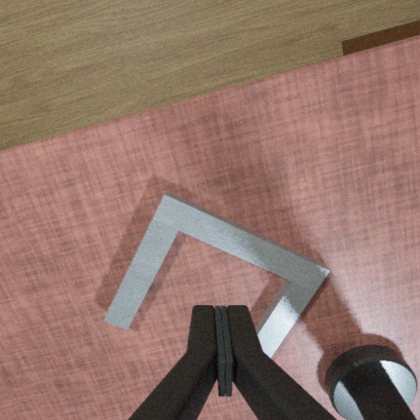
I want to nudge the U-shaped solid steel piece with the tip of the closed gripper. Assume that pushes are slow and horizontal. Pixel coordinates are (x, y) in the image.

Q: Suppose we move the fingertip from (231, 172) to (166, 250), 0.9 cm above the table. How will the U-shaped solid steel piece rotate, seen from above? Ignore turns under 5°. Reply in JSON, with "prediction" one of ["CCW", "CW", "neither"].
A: {"prediction": "CCW"}
